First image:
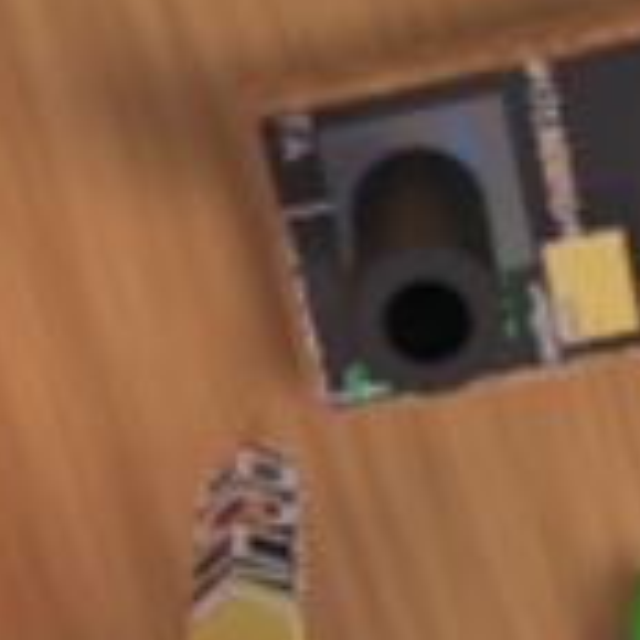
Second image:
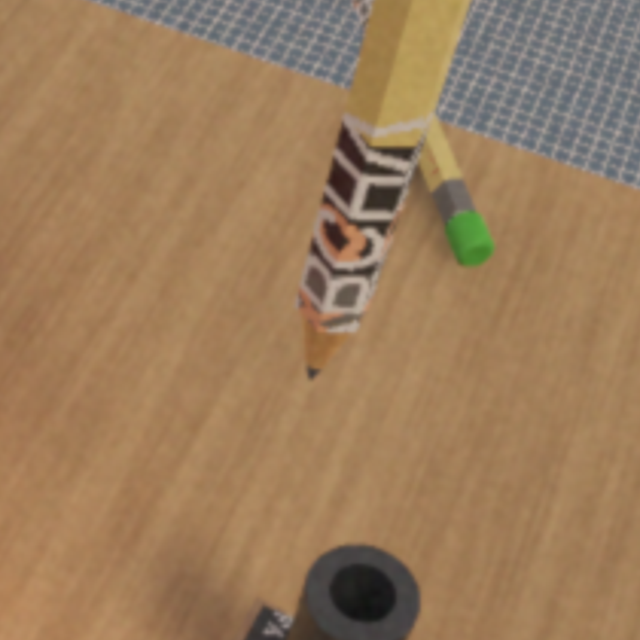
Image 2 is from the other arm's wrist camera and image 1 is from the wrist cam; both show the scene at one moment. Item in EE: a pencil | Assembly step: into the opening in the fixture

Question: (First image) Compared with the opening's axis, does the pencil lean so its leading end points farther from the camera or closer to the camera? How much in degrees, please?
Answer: 0°

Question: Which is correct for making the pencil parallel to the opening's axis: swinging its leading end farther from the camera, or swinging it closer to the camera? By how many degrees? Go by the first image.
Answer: 0°

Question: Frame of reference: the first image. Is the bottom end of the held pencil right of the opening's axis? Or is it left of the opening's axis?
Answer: left

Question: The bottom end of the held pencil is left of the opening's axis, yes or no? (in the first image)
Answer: yes

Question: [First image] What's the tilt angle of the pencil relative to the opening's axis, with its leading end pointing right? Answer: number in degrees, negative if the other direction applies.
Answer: -2

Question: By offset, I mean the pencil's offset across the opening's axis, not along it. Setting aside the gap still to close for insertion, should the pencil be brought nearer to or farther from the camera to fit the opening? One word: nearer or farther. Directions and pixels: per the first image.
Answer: farther

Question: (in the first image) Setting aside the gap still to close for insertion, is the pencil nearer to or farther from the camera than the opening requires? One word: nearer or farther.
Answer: nearer
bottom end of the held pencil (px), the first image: [255, 425]
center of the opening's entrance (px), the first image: [427, 322]
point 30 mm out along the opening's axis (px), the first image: [434, 418]
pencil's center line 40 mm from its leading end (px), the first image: [248, 605]
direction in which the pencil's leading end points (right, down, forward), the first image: [0.02, -0.26, 0.96]
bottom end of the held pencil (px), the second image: [311, 377]
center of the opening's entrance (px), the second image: [363, 592]
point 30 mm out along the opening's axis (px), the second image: [405, 481]
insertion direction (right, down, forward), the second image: [-0.08, 0.54, 0.84]
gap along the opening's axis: 36 mm
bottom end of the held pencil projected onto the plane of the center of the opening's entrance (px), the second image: [275, 522]
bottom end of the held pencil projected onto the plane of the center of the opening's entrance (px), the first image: [270, 309]
